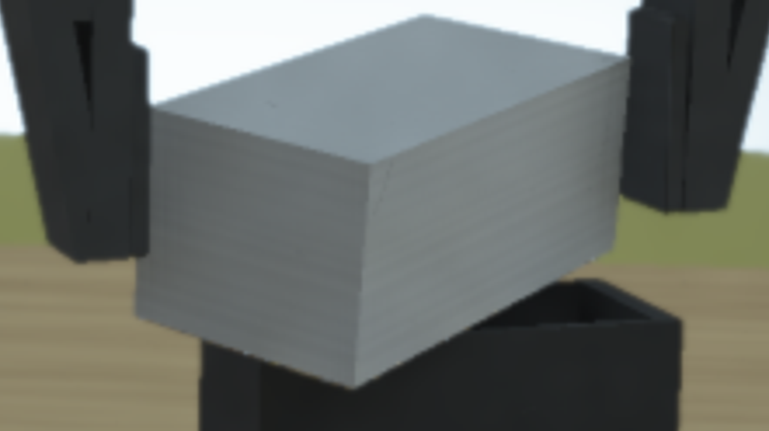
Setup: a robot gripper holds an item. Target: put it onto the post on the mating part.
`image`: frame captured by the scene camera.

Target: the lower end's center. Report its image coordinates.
(384, 284)

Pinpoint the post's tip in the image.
(438, 309)

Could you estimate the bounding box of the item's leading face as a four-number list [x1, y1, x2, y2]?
[133, 197, 613, 391]

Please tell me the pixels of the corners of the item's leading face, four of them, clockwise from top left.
(133, 319), (409, 197), (613, 252), (353, 391)

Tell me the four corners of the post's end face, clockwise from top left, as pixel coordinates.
(200, 299), (598, 277), (684, 320), (260, 345)

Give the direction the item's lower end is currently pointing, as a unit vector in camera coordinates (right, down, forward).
[-0.03, 0.97, 0.25]

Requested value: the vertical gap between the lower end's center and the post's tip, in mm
2.5

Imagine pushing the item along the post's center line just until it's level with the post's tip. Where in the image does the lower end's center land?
(383, 313)

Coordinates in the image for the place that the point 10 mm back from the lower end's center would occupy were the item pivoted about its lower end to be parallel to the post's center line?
(387, 165)

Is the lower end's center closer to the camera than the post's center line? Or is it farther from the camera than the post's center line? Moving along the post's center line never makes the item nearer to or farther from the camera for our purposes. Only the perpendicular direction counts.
Closer

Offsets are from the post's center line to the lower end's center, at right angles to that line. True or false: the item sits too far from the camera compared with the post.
False

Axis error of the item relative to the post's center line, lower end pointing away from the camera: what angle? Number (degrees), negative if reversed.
6

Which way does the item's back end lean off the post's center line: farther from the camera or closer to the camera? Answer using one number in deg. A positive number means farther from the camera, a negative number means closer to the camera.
-6

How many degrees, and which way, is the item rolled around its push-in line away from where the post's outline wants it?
36° counterclockwise.

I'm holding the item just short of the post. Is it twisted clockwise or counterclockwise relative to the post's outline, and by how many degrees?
Counterclockwise, 36 degrees.

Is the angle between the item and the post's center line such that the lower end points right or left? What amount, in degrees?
3° left

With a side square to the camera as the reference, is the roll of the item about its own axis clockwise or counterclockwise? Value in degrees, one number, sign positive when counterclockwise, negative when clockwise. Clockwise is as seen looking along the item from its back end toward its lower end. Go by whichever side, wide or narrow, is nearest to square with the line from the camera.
-29

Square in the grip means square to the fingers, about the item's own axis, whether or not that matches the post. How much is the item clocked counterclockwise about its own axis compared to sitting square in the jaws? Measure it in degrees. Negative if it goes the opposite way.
32
